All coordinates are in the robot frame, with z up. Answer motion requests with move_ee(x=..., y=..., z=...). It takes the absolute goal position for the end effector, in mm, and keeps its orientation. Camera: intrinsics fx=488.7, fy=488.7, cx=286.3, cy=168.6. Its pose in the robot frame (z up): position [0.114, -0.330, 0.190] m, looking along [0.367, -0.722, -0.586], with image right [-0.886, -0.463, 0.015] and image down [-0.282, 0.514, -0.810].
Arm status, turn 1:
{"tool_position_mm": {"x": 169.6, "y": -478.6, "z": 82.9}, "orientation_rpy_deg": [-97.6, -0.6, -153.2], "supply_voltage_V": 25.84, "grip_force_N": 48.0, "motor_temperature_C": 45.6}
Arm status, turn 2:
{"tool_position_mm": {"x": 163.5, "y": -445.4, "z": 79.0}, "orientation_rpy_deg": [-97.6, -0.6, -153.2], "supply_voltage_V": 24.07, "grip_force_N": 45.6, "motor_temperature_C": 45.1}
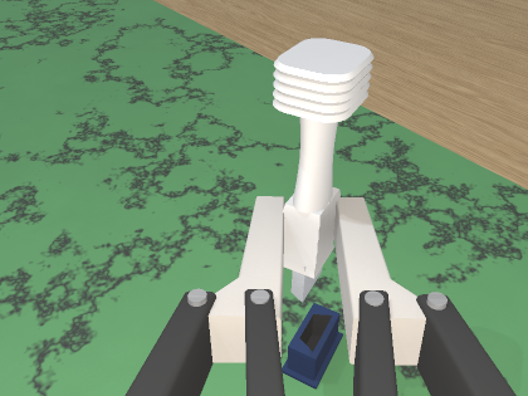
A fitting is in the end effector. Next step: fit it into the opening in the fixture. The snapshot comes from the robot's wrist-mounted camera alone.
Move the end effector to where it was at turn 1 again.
move_ee(x=169.6, y=-478.6, z=82.9)
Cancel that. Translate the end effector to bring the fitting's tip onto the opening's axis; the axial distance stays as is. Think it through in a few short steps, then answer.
Now at {"x": 163.5, "y": -445.4, "z": 79.0}
Move by {"x": -2.6, "y": -6.7, "z": 0.0}
x: 163.5 - 2.6 = 160.9
y: -445.4 - 6.7 = -452.1
z: 79.0 + 0.0 = 79.0
Final answer: move_ee(x=160.9, y=-452.1, z=79.0)
